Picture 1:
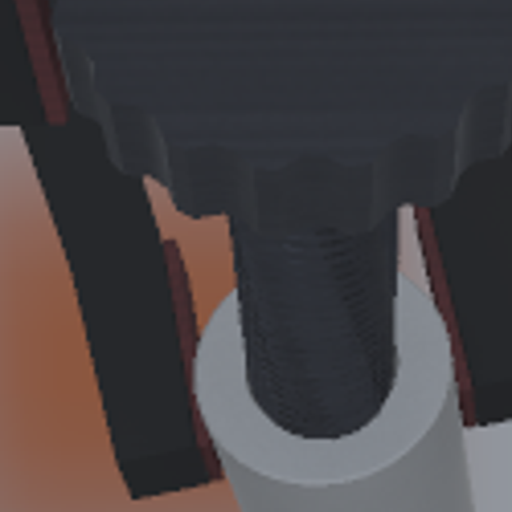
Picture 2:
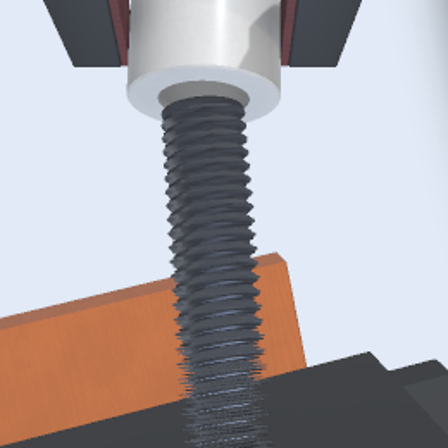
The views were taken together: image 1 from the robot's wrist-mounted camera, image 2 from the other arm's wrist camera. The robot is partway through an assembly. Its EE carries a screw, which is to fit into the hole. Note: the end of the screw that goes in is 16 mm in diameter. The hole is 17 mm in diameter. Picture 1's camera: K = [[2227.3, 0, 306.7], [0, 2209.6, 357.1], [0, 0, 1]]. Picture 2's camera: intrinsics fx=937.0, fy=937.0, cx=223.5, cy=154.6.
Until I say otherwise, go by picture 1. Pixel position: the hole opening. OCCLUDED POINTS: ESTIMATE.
(321, 364)
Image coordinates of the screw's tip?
(321, 375)
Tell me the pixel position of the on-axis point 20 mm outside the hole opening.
(298, 281)
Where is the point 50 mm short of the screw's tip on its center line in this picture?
(311, 164)
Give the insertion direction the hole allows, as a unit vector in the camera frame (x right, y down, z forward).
[0.12, 0.43, 0.90]
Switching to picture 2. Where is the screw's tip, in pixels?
(202, 109)
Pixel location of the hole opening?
(203, 99)
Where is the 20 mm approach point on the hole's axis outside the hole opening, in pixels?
(201, 203)
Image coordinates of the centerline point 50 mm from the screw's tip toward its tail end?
(223, 385)
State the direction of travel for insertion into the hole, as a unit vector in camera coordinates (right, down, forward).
[0.01, -0.94, 0.34]
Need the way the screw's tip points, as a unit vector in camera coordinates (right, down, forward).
[-0.08, -0.96, 0.27]
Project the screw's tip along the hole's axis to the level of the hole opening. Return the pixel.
(202, 103)
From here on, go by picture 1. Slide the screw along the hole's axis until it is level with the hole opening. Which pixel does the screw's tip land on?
(322, 379)
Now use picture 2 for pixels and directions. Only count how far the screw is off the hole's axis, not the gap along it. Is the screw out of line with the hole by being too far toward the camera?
No
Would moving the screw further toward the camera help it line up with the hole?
Yes
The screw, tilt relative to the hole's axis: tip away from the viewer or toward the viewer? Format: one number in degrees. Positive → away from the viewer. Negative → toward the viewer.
-4
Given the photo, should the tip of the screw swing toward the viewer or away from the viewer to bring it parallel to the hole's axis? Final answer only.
Away
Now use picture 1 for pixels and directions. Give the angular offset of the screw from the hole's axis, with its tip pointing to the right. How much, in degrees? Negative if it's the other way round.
-5
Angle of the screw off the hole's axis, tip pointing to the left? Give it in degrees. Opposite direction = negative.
5
